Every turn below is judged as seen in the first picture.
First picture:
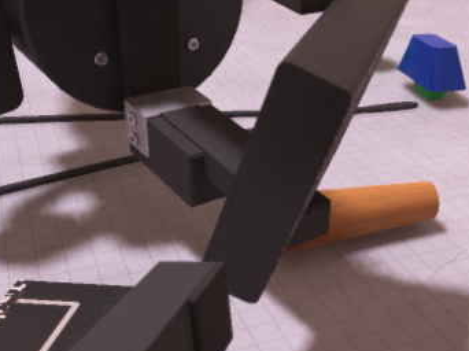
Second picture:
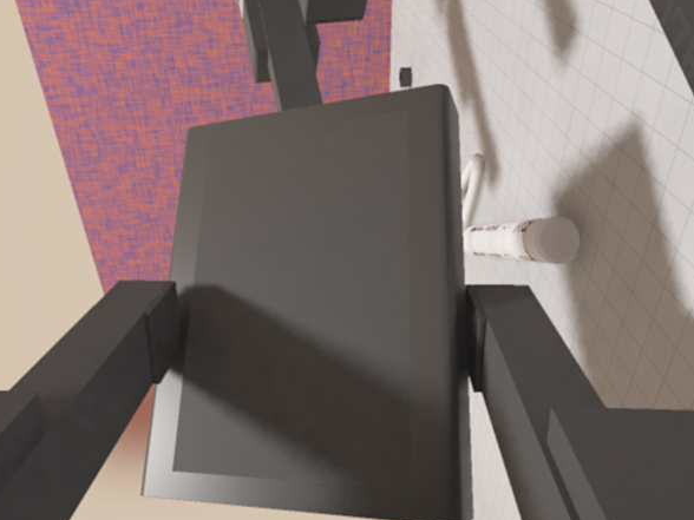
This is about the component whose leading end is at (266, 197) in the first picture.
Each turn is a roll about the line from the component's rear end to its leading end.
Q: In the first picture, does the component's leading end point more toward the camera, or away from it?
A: toward
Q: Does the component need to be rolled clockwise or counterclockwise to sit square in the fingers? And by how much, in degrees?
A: counterclockwise, 18°
